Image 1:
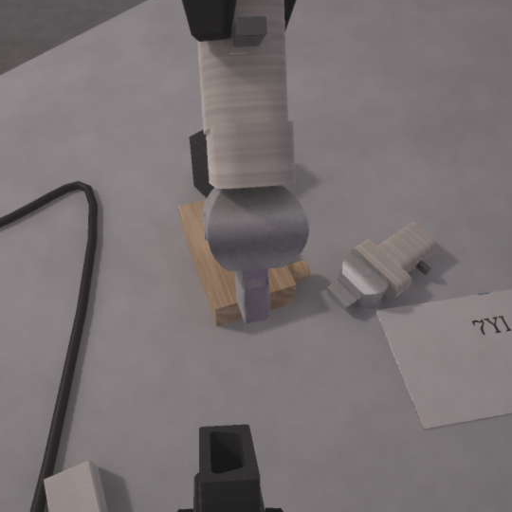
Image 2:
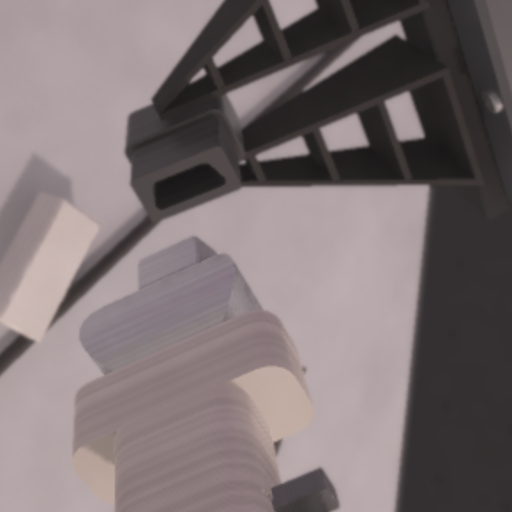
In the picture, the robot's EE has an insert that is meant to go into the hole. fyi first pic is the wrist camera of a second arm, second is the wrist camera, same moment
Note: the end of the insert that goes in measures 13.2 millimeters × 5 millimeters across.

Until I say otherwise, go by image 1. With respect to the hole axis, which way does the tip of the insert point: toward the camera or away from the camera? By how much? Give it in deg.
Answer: Away, 4 degrees

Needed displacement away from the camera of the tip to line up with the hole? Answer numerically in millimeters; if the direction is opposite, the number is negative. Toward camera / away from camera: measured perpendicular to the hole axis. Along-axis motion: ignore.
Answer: -0.5

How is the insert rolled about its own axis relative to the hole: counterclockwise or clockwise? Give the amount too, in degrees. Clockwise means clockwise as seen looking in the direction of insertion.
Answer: Counterclockwise, 1 degree

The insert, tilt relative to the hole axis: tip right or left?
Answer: Right

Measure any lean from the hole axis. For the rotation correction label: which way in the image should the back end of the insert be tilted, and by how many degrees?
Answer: Right, 2°

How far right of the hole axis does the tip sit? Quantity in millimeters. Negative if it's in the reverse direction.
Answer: 5.8

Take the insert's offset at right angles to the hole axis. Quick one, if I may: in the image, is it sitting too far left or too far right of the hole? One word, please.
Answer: right
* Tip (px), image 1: (253, 311)
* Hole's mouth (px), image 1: (226, 450)
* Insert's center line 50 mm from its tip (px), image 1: (238, 29)
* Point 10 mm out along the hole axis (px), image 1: (225, 400)
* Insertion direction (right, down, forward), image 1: [0.03, 0.99, 0.10]
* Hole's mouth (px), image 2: (186, 185)
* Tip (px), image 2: (173, 258)
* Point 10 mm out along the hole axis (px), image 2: (187, 217)
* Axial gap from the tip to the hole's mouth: 27.2 mm
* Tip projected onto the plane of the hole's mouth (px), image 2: (172, 161)
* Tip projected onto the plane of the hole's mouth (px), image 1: (256, 448)

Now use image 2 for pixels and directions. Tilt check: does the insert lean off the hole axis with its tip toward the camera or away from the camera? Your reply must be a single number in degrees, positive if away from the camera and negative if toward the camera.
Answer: 0

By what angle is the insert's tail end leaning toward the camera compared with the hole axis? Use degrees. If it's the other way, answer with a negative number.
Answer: 0
